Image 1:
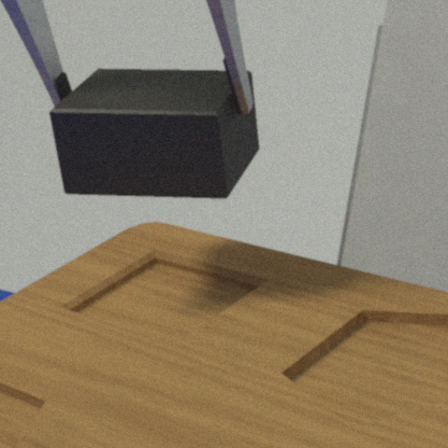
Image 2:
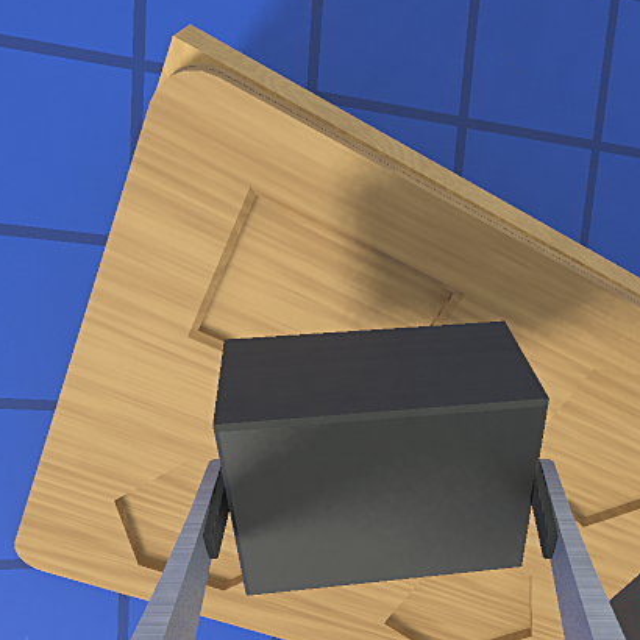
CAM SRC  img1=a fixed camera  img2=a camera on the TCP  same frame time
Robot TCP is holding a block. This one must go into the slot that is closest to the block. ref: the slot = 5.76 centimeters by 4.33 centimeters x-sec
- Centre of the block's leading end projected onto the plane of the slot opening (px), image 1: (196, 290)

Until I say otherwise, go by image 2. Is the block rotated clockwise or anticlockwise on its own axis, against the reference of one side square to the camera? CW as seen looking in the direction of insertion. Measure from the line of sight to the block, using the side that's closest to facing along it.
Clockwise
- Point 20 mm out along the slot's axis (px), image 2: (320, 354)
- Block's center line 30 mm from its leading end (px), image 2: (386, 507)
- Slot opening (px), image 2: (324, 315)
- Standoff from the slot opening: 47 mm
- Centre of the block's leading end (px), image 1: (165, 172)

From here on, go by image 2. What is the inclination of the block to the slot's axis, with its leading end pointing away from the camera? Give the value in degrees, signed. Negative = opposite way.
2
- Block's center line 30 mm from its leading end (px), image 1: (153, 89)
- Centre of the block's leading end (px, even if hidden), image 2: (369, 413)

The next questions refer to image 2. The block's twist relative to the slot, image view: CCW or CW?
CCW
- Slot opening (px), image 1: (163, 293)

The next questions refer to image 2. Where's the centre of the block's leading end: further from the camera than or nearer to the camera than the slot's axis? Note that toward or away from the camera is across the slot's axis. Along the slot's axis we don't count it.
Nearer
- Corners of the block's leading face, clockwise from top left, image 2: (229, 340), (498, 323), (483, 472), (254, 492)
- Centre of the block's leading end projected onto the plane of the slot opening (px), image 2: (368, 310)
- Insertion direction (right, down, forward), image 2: [-0.03, -0.61, 0.79]

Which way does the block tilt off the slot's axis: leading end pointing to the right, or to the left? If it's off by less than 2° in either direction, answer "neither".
Left
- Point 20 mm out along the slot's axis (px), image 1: (150, 245)

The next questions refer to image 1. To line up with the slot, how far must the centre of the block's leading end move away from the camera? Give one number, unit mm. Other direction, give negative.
4

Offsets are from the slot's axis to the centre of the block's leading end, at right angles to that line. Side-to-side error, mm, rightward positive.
12 mm

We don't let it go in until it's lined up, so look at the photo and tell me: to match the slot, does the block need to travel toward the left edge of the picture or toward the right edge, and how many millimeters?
Toward the left edge, 12 mm
